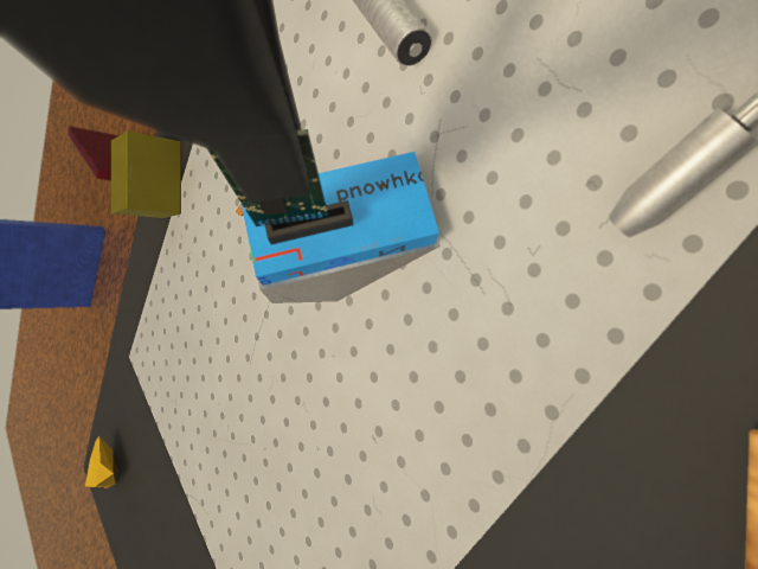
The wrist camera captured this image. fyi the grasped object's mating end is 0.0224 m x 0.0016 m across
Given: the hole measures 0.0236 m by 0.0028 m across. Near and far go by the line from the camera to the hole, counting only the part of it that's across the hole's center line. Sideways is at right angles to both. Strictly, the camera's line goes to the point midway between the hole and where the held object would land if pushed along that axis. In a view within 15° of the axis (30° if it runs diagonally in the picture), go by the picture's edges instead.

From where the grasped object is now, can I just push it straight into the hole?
Not yet. Roll the grasped object 5.7° counterclockwise, as seen from its rear end. Move the grasped object 4.7 mm right. Then slide it straight in.
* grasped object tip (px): [292, 219]
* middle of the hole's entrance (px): [308, 218]
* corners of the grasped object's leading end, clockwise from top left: [255, 222], [327, 212], [328, 217], [256, 227]
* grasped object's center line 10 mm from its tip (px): [286, 206]
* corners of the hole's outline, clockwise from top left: [270, 223], [343, 206], [345, 214], [272, 231]
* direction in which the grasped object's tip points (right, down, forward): [0.00, 0.26, 0.97]
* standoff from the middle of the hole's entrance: 2.7 mm
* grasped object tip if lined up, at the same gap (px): [306, 215]
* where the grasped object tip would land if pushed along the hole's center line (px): [293, 222]
